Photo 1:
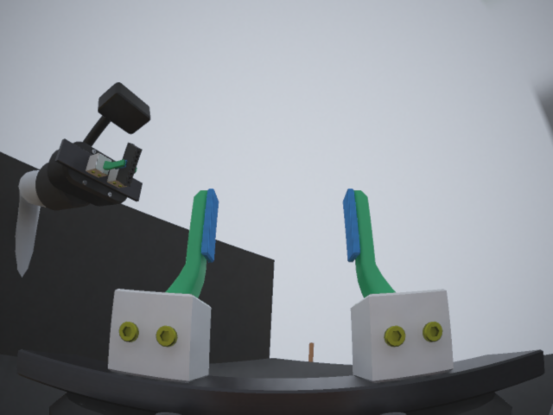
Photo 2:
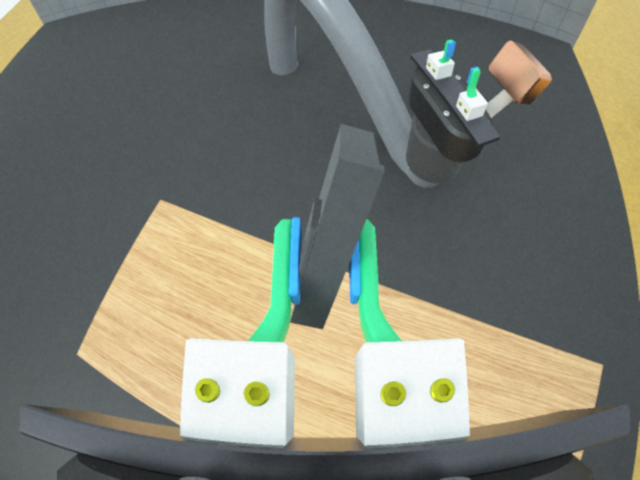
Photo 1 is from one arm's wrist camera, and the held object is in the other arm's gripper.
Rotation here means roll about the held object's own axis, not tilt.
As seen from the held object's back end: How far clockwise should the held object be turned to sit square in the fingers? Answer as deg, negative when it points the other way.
-14

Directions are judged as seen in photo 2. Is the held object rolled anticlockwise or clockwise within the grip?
clockwise

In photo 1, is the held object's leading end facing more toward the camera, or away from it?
toward
